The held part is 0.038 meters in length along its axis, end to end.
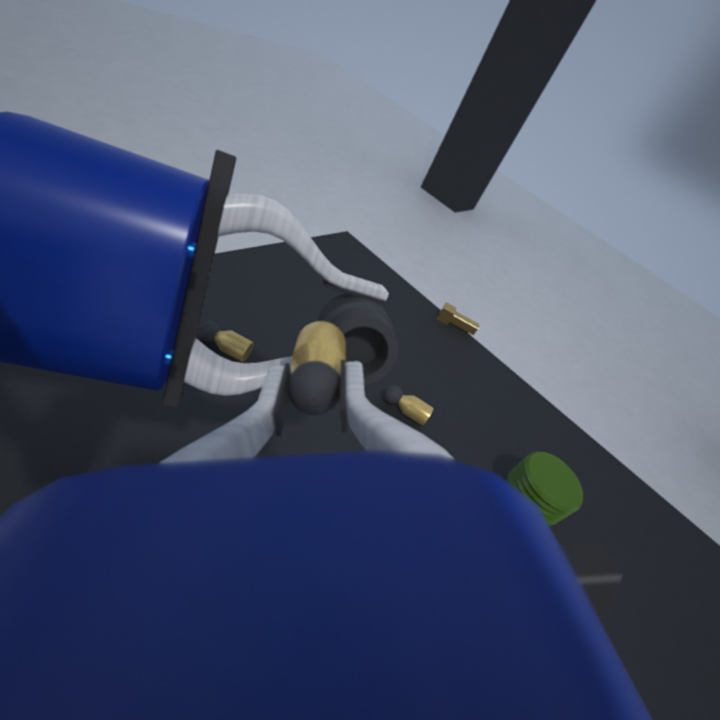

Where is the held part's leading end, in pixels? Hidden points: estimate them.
(321, 343)
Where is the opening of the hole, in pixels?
(362, 352)
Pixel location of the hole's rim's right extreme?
(387, 344)
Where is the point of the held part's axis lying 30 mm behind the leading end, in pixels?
(315, 386)
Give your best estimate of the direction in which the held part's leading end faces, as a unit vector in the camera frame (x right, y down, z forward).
[-0.03, -0.41, 0.91]
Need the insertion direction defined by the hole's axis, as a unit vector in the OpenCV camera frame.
[-0.15, -0.40, 0.91]
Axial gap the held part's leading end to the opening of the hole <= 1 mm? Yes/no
Yes
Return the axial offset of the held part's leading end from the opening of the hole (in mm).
1.0 mm
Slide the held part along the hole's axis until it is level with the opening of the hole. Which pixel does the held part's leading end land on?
(321, 342)
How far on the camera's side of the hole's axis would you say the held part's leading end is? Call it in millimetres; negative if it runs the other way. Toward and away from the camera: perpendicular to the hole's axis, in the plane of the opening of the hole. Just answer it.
7.4
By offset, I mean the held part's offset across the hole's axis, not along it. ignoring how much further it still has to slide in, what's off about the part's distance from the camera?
it's too close
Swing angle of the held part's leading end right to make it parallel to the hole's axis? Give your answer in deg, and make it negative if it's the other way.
-7
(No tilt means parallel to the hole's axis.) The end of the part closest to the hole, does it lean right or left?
It leans right.
